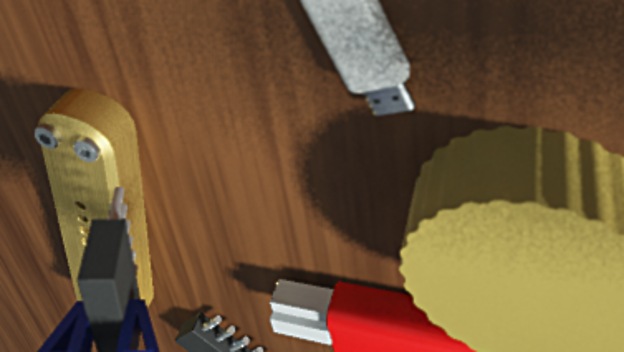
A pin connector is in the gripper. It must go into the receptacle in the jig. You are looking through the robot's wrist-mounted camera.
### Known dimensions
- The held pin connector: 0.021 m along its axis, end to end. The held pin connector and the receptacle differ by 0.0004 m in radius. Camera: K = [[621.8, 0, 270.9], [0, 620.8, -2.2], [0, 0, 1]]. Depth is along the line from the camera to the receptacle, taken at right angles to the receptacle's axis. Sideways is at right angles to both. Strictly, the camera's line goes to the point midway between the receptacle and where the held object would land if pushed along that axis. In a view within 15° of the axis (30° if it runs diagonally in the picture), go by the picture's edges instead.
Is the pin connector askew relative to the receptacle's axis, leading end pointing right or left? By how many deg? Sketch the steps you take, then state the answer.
Leading end at (126, 230)
20 mm back along its center line: (108, 328)
If it were straight, that would be at (67, 319)
The difference has a component of 38.0 px right
At about 5.6 px/mm, that's 38.0 / 5.6 = 6.8 mm
Its tail end leans asin(6.8 / 20) = 20° that way, so its leading end points left
So: left, 20 deg
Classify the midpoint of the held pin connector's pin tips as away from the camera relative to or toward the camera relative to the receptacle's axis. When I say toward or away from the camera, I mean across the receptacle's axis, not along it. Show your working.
Leading end at (126, 230), receptacle at (86, 237)
Gap along the axis ≈ 14.0 mm
Pushed straight in, it lands at (160, 179)
Its miss has a component of 88.7 px toward the camera
Scale that way ≈ 2.19 px/mm
Offset = 88.7 / 2.19 = 40.5 mm
So: toward
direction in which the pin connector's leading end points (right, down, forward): [-0.03, -0.56, 0.82]
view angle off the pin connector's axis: 55 deg
